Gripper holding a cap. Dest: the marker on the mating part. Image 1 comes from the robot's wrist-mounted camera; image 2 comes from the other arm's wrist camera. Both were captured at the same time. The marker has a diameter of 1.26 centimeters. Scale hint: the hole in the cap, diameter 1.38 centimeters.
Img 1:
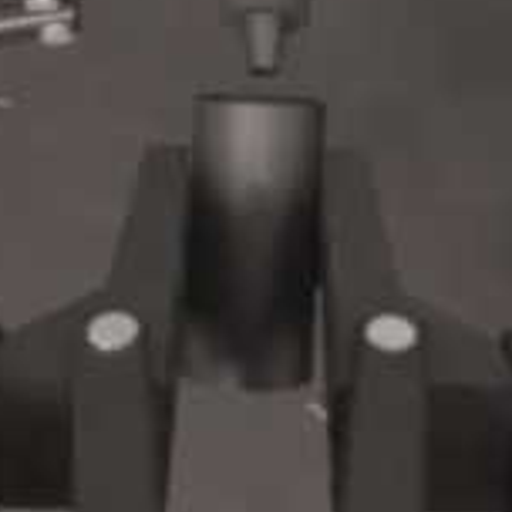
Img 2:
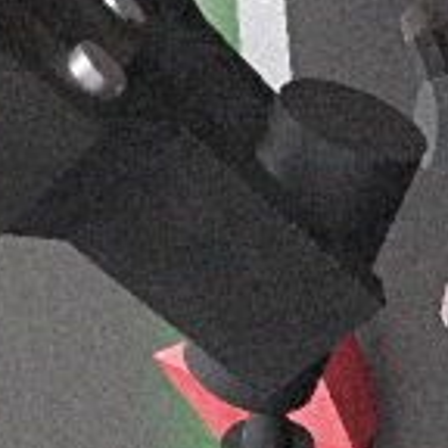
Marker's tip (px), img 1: (263, 72)
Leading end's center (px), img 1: (261, 98)
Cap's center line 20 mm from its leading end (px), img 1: (252, 264)
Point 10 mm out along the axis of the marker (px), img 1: (261, 151)
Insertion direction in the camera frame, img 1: [0.01, -0.94, 0.34]
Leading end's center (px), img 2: (248, 370)
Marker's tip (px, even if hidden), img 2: (268, 398)
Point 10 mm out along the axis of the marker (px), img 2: (270, 325)
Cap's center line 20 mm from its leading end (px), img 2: (308, 225)
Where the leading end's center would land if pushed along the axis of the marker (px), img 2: (248, 398)
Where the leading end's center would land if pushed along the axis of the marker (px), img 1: (261, 66)
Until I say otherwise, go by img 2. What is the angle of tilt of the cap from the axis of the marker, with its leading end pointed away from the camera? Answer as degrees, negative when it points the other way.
+2.3
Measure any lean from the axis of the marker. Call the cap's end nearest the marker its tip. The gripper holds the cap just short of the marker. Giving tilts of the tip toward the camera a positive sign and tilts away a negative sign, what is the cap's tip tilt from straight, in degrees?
-2.3°
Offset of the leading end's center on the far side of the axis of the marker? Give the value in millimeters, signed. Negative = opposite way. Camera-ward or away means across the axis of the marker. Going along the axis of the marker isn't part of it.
0
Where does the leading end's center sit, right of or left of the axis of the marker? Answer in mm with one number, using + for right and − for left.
-2
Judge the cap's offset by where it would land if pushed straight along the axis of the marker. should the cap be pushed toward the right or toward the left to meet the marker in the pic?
toward the right
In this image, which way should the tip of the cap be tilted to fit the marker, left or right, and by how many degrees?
Right, 18.2 degrees
